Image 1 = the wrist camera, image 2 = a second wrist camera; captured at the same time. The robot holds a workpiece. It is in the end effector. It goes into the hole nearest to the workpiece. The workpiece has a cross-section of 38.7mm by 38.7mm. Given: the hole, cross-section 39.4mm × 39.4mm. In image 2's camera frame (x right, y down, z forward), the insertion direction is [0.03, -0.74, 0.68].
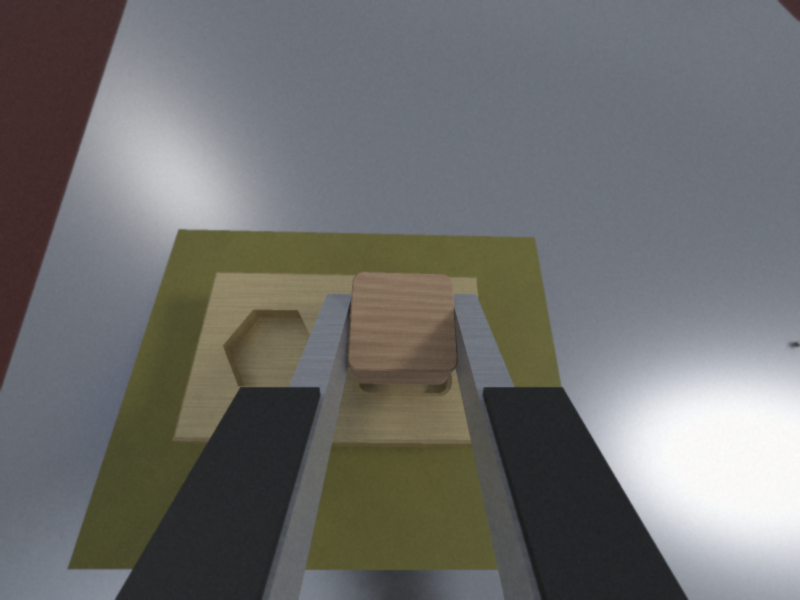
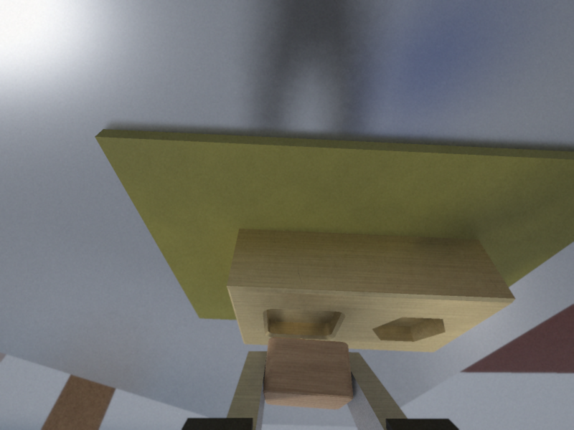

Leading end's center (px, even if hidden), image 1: [400, 338]
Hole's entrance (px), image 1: [403, 348]
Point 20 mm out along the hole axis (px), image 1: [405, 333]
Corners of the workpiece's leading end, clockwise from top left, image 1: [357, 297], [441, 299], [446, 383], [352, 382]
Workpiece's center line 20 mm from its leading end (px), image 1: [402, 320]
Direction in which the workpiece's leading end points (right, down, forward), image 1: [-0.06, 0.40, 0.91]
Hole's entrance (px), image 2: [301, 326]
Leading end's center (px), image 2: [305, 351]
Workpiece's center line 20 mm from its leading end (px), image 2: [305, 396]
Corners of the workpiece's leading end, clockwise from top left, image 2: [269, 336], [348, 342], [335, 362], [271, 358]
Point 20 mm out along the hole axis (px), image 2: [302, 365]
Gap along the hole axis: 13.0 mm
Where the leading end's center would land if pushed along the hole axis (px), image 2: [305, 326]
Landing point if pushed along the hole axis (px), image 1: [399, 348]
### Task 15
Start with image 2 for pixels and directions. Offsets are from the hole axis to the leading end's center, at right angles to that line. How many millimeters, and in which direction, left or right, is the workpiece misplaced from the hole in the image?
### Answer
1.9 mm, right
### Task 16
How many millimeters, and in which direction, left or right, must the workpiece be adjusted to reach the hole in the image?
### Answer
1.9 mm, left
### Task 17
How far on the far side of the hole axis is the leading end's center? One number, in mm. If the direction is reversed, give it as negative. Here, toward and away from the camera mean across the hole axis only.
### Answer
+0.3
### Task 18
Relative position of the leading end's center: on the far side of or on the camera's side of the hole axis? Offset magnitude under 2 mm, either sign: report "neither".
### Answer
neither
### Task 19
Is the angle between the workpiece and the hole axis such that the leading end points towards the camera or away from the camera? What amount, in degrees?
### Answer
0°
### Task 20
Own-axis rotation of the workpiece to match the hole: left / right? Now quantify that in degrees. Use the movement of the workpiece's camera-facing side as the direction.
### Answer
0°
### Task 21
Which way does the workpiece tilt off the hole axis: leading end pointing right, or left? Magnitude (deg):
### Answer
Right, 2°
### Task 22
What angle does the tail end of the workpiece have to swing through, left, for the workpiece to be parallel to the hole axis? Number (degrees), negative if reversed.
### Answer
-2
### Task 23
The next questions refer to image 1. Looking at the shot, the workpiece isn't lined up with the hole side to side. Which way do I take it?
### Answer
Right
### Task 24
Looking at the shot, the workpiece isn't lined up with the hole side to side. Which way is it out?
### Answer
Left
